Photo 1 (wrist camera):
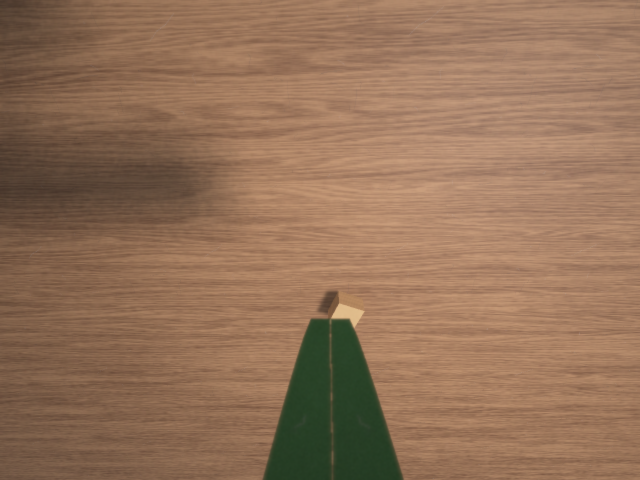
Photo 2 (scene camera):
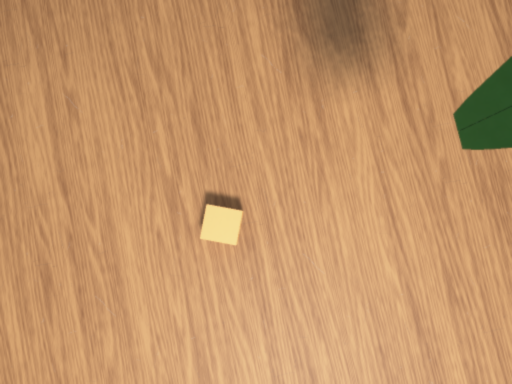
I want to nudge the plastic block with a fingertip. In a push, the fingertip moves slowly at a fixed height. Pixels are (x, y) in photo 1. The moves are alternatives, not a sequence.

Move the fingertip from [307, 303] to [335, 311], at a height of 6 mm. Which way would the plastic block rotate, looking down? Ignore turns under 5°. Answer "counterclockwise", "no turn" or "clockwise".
counterclockwise

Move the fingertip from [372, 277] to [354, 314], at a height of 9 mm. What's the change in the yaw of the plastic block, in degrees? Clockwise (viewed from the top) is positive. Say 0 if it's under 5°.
42

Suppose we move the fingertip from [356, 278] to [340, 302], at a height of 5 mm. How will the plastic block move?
It slides, and turns counterclockwise by about 25° (seen from above).
